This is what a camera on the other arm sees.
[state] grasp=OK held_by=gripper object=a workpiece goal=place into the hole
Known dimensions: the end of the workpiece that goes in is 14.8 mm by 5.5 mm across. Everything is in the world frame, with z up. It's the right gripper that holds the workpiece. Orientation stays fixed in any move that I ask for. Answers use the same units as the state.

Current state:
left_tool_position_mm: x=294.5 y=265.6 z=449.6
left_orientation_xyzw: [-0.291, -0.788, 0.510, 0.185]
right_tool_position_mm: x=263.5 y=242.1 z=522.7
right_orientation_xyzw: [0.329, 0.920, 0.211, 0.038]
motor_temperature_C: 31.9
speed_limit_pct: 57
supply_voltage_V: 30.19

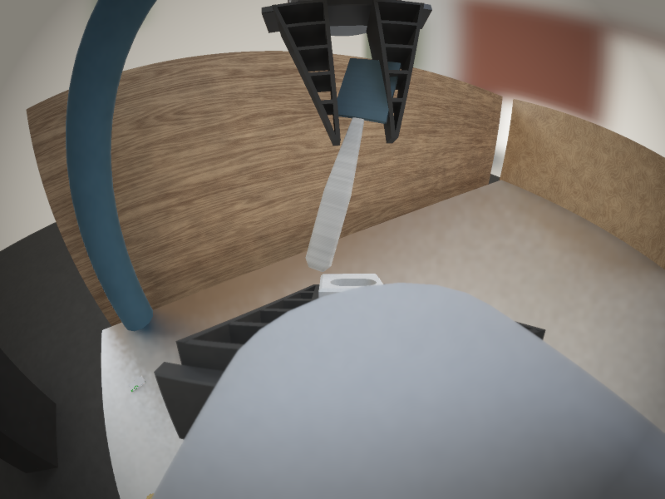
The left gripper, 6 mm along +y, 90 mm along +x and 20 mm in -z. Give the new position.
x=384.5 y=271.6 z=429.6
